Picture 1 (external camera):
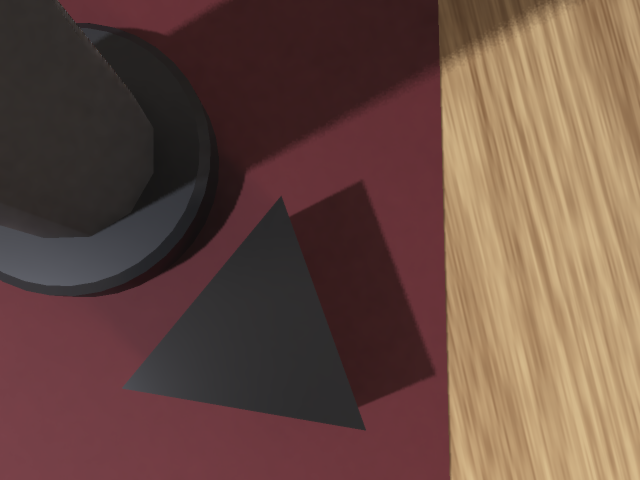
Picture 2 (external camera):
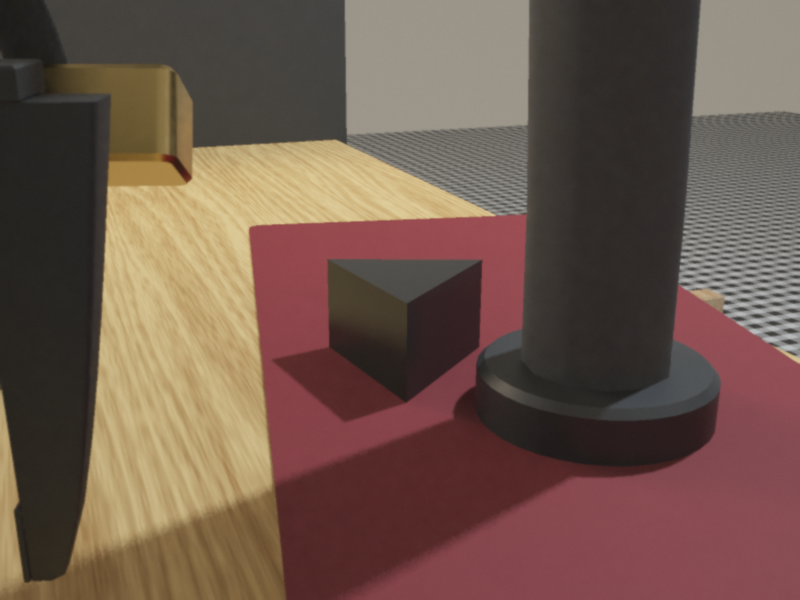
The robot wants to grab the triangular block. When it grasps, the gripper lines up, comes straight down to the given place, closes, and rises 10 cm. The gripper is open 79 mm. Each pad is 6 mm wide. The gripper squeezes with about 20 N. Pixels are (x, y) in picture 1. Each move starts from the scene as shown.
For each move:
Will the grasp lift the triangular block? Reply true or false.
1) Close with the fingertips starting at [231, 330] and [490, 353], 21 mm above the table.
false
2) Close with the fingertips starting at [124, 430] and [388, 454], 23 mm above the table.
false
